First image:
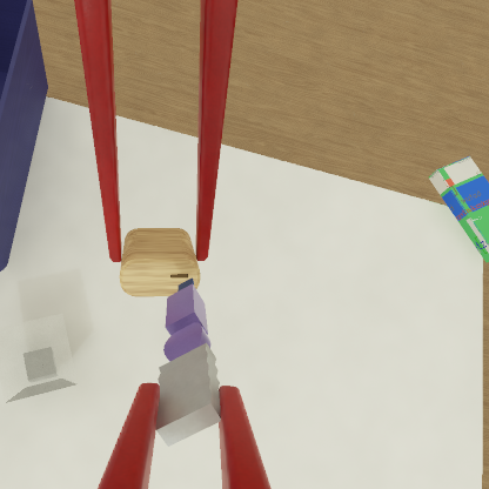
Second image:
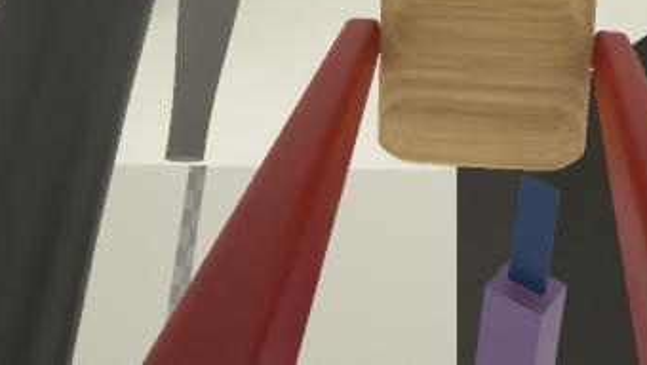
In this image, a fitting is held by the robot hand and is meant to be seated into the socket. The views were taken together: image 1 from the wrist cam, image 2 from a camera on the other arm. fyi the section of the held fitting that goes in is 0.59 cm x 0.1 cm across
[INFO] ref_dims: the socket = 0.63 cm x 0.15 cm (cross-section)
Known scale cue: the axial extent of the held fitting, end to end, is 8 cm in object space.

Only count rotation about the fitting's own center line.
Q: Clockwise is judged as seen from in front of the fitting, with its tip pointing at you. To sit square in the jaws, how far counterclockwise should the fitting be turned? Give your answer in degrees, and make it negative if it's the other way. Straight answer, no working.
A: 31.7

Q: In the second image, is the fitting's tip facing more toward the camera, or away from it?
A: toward

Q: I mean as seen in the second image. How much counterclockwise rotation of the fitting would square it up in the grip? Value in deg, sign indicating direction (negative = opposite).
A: 31.7
